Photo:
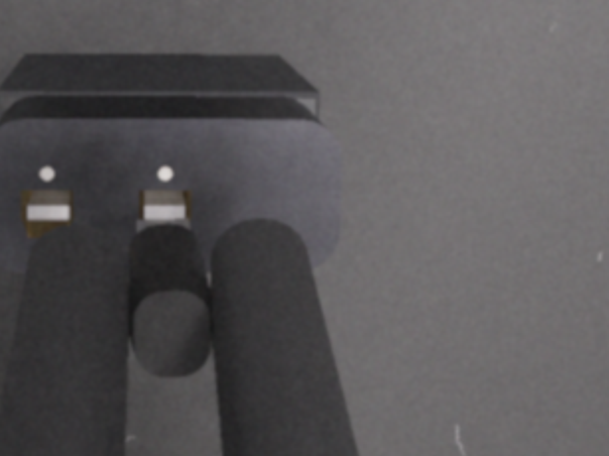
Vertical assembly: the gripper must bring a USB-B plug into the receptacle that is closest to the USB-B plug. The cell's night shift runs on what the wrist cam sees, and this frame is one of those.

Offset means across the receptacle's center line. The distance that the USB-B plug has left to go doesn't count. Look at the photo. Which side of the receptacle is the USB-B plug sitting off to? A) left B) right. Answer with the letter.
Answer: A

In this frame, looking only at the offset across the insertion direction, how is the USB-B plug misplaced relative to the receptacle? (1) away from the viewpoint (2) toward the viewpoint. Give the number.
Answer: 1

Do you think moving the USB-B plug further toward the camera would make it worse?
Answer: No

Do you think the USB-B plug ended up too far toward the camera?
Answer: No
